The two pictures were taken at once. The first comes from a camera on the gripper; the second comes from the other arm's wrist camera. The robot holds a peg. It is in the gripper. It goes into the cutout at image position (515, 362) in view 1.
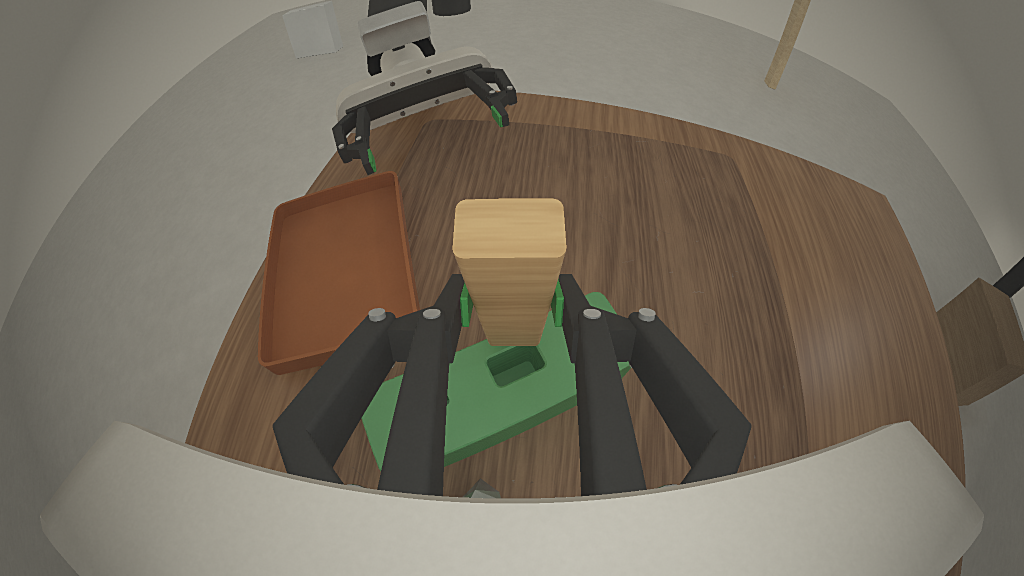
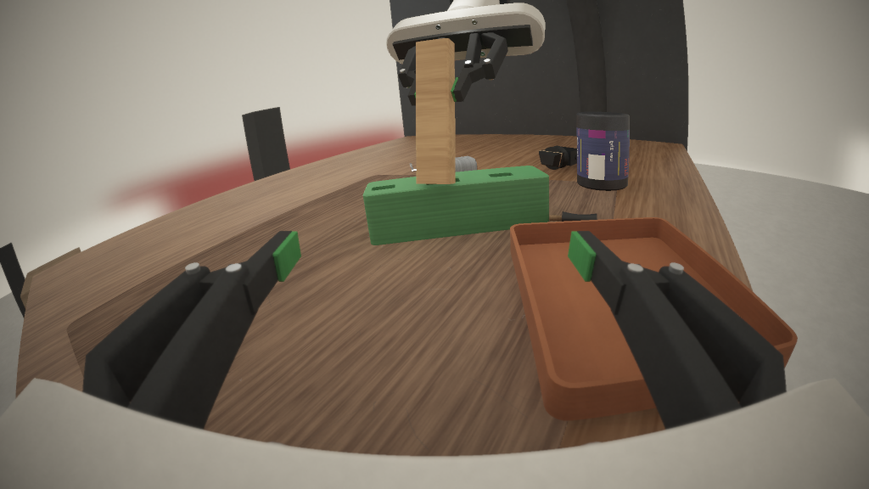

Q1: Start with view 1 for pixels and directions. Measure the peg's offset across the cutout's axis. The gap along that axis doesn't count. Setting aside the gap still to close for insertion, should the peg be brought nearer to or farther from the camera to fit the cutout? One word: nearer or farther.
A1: nearer

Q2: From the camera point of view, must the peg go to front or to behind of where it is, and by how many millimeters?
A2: To front, 16.4 mm

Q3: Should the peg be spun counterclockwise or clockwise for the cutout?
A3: Counterclockwise

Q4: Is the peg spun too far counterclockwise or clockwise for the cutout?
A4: Clockwise

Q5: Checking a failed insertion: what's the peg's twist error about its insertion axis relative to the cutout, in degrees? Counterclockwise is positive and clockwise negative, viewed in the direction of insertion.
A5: -25.8°

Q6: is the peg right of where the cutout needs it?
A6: no

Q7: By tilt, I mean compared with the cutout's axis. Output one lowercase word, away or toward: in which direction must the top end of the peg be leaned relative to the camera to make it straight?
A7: away

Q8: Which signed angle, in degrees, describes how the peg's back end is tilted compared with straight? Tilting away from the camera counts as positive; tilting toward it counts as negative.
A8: -11.9°

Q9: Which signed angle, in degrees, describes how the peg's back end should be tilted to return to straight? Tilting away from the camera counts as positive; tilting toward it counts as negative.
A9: +11.9°
